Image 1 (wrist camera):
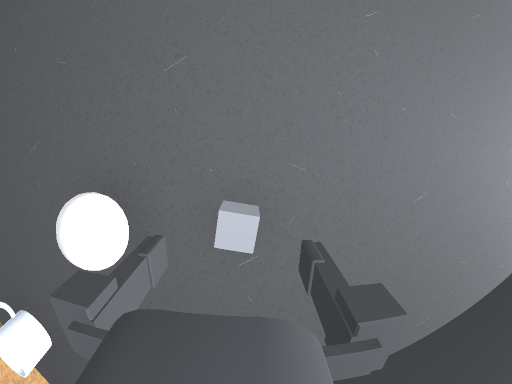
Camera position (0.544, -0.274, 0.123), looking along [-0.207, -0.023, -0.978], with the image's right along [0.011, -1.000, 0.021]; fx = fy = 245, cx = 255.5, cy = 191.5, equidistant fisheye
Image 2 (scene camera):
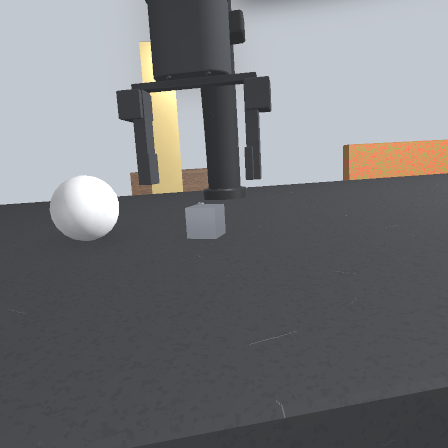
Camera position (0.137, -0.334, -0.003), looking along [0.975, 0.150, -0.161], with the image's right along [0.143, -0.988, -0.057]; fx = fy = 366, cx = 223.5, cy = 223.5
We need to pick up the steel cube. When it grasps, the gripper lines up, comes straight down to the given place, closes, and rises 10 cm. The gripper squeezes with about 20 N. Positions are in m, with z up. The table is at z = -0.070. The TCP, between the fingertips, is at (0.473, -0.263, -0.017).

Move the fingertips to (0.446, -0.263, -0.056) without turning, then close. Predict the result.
The fingers miss it, and close on air.

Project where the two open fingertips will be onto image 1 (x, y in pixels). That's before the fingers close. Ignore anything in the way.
(185, 260) and (289, 264)
